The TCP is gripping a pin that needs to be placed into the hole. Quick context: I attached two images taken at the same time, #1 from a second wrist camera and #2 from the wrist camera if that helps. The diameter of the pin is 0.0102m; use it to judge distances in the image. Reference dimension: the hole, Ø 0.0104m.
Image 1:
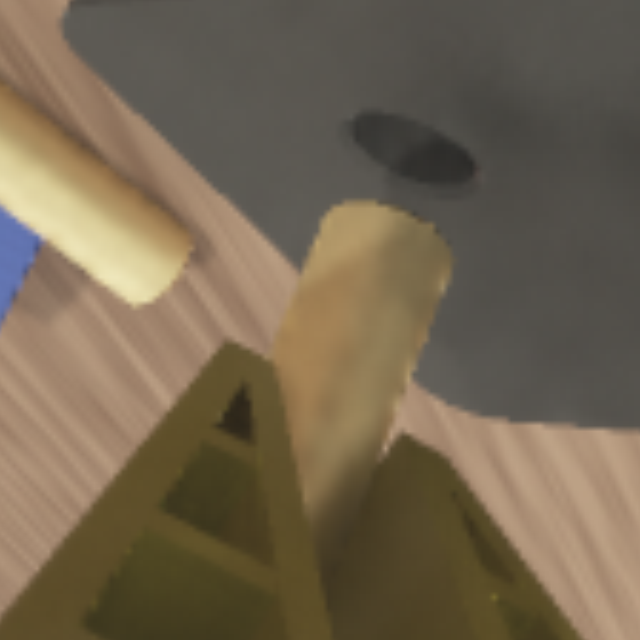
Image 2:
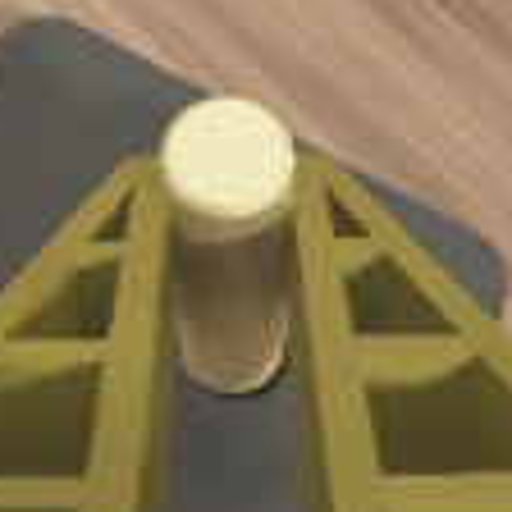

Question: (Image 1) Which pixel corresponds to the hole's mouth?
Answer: (409, 156)

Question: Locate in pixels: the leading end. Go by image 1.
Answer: (391, 235)

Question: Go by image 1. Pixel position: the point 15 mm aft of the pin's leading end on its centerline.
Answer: (323, 406)

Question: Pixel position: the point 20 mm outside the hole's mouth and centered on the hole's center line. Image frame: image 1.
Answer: (313, 380)

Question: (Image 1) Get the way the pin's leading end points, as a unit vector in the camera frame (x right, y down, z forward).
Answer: [0.36, -0.78, 0.51]

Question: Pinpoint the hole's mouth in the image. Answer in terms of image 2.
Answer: (236, 349)

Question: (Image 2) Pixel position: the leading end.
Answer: (232, 344)

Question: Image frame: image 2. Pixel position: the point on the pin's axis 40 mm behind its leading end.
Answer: (228, 179)

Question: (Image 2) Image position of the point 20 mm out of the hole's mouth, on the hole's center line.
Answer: (235, 263)

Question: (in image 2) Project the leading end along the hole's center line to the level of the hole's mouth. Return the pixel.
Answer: (232, 376)

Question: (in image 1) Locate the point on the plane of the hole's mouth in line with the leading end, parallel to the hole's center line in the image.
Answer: (429, 147)

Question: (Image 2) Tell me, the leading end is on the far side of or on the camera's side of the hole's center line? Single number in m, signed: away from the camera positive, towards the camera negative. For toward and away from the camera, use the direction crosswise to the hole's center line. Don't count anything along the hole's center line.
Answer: -0.0029

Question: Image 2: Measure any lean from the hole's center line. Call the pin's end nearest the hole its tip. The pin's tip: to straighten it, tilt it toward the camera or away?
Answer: Toward, by 5°.

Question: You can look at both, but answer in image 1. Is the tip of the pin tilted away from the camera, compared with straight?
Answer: Yes

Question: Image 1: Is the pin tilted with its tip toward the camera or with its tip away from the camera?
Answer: It's tilted 5° with its tip away from the camera.
